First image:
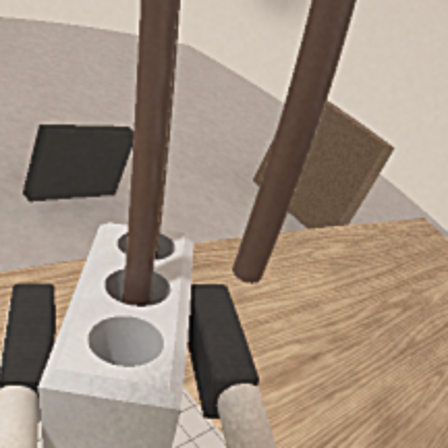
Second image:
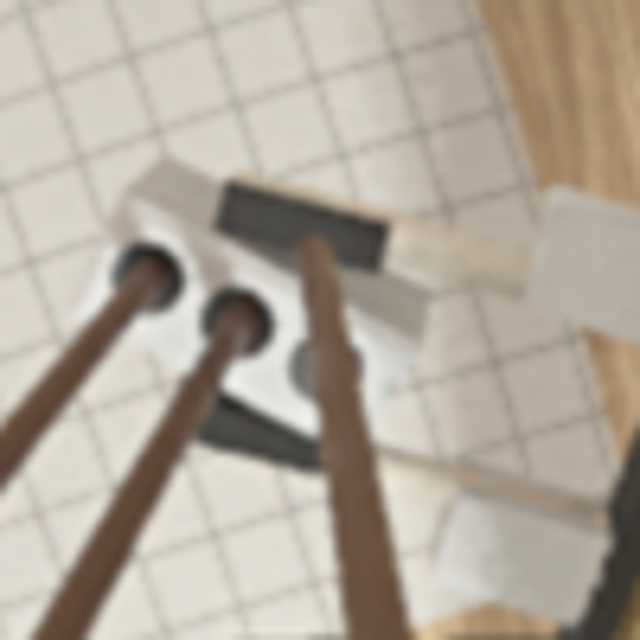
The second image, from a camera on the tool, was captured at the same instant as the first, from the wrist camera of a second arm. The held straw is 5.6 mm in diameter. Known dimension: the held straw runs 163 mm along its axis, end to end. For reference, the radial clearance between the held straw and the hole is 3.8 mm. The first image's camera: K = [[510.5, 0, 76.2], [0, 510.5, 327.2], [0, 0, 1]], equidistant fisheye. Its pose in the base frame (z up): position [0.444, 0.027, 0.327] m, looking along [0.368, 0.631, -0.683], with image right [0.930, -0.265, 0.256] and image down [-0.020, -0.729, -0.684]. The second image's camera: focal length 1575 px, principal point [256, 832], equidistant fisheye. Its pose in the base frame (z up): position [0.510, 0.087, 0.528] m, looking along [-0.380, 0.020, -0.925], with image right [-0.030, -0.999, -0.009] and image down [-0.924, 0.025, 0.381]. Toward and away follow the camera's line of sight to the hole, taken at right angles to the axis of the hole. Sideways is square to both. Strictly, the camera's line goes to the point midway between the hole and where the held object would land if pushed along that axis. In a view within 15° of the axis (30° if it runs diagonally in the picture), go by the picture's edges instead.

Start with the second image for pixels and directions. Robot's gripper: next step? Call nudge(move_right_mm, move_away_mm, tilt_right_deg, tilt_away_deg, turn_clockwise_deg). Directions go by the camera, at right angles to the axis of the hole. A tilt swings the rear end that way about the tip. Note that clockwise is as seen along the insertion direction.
nudge(9.1, 20.6, -8, 4, 0)
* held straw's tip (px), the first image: [247, 272]
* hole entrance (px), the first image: [125, 340]
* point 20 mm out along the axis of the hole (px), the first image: [134, 239]
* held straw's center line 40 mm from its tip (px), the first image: [318, 57]
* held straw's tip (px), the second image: [313, 252]
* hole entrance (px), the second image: [326, 369]
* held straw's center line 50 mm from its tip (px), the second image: [330, 347]
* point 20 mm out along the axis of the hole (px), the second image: [311, 409]
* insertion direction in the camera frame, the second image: [0.15, -0.57, 0.81]
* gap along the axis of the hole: 10 mm
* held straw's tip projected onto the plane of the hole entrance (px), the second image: [321, 237]
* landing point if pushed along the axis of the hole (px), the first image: [236, 317]
